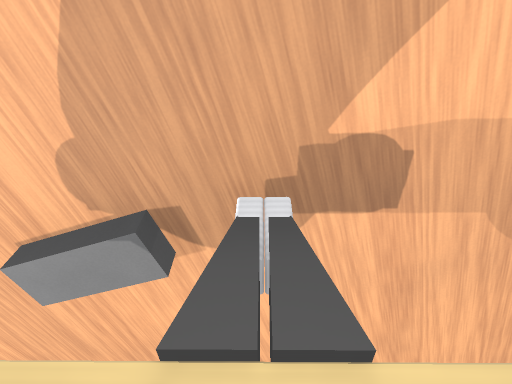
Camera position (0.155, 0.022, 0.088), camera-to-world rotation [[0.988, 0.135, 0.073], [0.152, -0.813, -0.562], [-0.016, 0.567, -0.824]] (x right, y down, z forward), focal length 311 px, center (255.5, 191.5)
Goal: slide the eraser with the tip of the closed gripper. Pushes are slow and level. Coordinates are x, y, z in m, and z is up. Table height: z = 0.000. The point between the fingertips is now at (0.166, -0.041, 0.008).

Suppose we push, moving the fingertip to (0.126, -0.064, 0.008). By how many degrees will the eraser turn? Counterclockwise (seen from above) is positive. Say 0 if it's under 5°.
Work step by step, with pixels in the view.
The push goes from (263, 214) to (142, 249).
In the view, it goes mostly left.
The center of mass is at (91, 260). Projected to the push's height, it's at (89, 264).
The push's line passes through the center of mass.
Pushing left, through the center of mass, slides it with almost no turn.
Answer: 0

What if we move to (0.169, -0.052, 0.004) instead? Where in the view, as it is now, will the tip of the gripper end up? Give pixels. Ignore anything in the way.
(265, 231)
